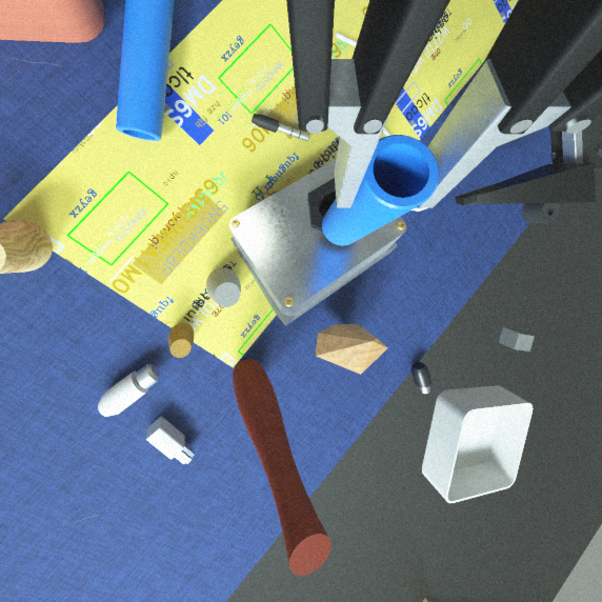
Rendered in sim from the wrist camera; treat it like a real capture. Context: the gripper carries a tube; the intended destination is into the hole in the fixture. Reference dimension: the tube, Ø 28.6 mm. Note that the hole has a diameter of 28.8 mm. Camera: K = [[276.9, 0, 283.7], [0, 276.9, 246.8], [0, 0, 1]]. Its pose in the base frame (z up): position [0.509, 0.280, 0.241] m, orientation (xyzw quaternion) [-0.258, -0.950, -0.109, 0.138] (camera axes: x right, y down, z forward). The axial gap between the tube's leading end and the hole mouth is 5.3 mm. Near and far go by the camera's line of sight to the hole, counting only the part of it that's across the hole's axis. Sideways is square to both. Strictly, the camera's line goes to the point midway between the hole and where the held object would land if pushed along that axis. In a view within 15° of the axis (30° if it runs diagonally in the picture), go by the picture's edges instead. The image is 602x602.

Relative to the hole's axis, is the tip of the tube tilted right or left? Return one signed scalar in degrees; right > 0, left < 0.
-6
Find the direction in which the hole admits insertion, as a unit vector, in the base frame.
[0.00, 0.57, -0.82]
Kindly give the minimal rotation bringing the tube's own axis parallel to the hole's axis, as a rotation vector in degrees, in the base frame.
[12, -6, -4]
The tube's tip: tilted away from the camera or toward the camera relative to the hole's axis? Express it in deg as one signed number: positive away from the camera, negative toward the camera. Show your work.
Tip at [342, 225]
50 mm back along its center line: [362, 206]
If it were straight, that would be at [360, 184]
The difference has a component of 17.2 px toward the camera
At about 1.59 px/mm, that's 17.2 / 1.59 = 10.8 mm
Its rear end leans asin(10.8 / 50) = 12° that way, so its tip points away from the camera
Final answer: 12
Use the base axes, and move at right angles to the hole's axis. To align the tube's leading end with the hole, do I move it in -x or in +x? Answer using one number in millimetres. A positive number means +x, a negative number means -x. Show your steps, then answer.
Move right ≈ -6.5 mm, along [-0.54, 0.69, 0.48]
Move away from the camera ≈ 17.5 mm, along [-0.84, -0.44, -0.30]
x: -6.5 × -0.54 + 17.5 × -0.84 = -11.2 mm
Final answer: -11.2
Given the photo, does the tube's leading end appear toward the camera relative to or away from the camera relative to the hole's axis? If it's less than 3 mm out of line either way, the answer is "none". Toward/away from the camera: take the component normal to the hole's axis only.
Toward
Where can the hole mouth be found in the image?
[340, 206]
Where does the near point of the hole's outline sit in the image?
[333, 222]
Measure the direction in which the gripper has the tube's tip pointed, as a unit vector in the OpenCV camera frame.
[-0.01, 0.13, 0.99]
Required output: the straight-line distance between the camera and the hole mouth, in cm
21.4 cm
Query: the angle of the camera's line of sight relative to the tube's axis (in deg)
17
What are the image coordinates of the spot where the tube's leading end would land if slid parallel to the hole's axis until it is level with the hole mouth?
[340, 228]
